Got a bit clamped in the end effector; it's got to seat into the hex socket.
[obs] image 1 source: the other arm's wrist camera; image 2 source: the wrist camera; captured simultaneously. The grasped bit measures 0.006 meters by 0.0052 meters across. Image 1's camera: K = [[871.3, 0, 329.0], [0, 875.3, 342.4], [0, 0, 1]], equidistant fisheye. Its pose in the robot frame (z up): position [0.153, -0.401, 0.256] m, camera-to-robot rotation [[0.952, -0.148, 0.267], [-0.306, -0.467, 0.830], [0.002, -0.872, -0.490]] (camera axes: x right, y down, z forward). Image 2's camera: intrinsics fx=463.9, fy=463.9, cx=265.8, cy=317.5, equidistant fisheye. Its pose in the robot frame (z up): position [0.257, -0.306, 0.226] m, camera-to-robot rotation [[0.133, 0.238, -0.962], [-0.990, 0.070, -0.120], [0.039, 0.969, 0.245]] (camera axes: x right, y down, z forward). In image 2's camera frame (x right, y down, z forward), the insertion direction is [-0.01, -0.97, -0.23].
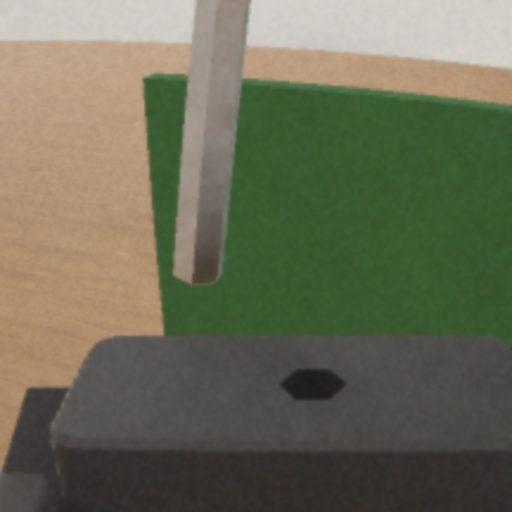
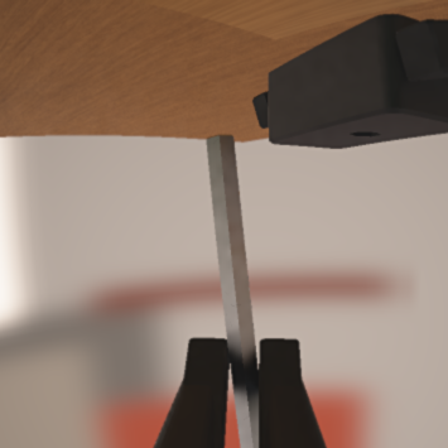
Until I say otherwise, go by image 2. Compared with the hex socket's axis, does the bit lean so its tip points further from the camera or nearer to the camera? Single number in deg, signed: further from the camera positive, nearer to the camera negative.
6
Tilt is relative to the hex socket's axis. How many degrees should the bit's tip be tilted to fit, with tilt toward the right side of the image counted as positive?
6°
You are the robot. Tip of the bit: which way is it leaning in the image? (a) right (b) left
b
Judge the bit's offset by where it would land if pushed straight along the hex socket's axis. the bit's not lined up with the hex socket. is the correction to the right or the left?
to the right
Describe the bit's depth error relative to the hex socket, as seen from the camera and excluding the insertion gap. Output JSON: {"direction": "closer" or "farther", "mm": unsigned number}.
{"direction": "farther", "mm": 0.6}
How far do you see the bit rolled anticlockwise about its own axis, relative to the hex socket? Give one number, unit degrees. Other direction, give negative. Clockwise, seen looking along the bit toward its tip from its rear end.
24
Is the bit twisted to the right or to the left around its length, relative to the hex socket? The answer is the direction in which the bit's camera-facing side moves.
left
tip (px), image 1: (197, 276)
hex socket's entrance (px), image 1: (312, 384)
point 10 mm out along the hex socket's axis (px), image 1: (311, 283)
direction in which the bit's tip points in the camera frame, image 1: [-0.14, 0.86, 0.49]
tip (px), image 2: (220, 137)
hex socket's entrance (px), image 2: (365, 134)
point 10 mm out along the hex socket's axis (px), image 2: (365, 185)
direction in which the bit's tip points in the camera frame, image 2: [-0.10, -0.99, -0.13]
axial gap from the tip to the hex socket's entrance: 0.5 mm
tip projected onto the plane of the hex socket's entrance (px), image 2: (220, 135)
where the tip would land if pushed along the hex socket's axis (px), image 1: (198, 279)
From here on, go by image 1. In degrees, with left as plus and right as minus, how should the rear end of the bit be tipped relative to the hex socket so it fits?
+8°
